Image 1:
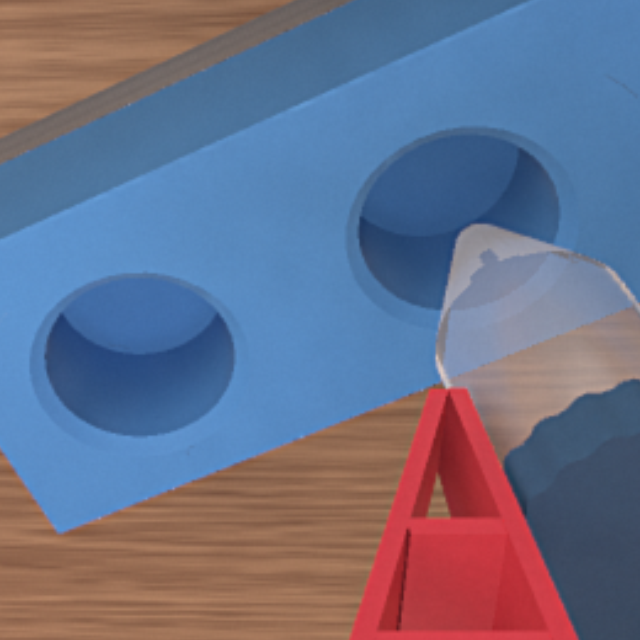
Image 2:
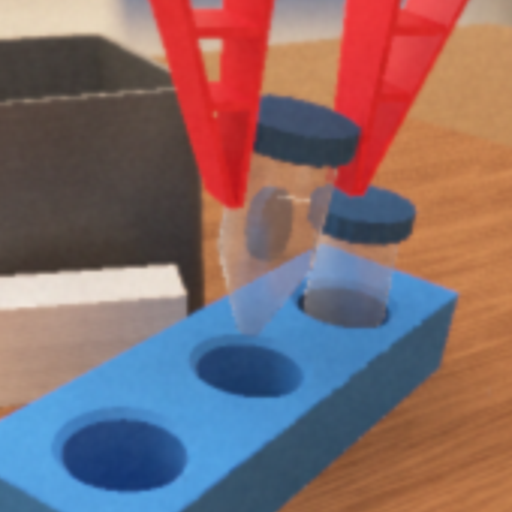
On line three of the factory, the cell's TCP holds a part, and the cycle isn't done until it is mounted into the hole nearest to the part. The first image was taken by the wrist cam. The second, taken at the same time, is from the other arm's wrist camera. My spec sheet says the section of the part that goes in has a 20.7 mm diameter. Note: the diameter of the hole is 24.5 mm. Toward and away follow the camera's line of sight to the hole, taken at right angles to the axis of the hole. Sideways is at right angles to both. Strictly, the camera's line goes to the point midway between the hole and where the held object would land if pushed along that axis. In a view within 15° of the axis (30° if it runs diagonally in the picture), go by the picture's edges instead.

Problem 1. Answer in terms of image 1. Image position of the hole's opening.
[462, 232]
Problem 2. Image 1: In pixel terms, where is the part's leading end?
[477, 242]
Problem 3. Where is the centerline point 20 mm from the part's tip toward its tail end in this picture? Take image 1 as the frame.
[539, 345]
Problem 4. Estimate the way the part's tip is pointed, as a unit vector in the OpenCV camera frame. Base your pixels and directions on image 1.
[-0.08, -0.46, 0.88]
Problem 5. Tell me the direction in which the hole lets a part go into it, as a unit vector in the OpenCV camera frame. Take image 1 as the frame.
[0.00, -0.43, 0.90]
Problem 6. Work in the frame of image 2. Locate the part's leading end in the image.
[248, 330]
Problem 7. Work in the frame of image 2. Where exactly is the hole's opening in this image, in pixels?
[250, 364]
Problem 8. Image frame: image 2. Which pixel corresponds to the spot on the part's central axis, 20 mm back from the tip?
[267, 247]
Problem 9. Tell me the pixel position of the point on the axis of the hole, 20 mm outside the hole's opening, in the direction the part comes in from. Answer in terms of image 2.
[261, 283]
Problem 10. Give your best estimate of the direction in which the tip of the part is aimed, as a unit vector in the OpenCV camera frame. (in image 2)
[-0.19, 0.80, 0.56]
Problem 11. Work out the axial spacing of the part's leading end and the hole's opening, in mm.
7
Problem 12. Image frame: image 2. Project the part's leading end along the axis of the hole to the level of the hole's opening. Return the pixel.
[244, 358]
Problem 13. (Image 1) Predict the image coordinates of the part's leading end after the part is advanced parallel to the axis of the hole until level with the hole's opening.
[463, 213]
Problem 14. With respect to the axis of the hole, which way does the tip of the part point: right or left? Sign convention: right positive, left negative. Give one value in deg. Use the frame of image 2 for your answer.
-5
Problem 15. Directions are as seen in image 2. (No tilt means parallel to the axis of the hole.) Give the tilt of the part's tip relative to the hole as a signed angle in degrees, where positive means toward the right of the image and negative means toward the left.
-5°
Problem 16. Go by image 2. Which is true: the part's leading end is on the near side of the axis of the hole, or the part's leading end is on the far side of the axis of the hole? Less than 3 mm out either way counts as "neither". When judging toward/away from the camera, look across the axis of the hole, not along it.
neither
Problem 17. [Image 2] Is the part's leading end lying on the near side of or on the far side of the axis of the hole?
Far side
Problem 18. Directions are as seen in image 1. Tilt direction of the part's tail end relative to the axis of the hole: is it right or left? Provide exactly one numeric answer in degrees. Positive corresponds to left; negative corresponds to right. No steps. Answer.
-3
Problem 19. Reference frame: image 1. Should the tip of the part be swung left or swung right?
It should be swung right.
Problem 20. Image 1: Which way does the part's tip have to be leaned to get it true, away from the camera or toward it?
Away
